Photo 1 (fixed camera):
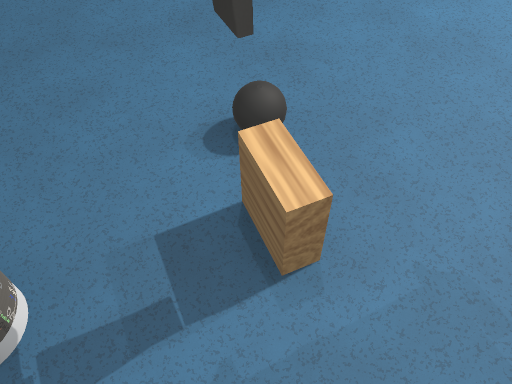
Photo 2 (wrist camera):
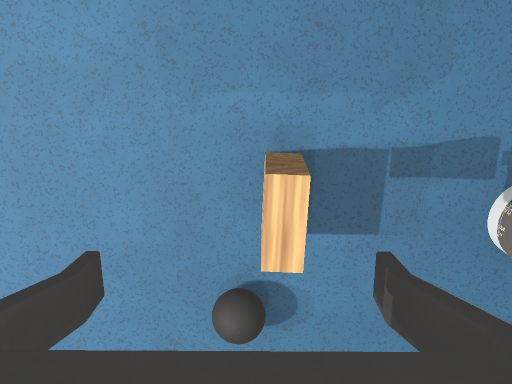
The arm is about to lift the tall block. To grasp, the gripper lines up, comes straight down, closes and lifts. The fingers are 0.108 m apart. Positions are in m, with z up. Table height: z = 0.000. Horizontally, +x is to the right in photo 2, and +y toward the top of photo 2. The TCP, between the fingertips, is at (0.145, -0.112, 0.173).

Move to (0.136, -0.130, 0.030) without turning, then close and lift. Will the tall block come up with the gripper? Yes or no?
Yes

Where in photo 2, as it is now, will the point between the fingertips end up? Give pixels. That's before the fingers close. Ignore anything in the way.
(235, 206)

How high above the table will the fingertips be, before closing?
0.030 m
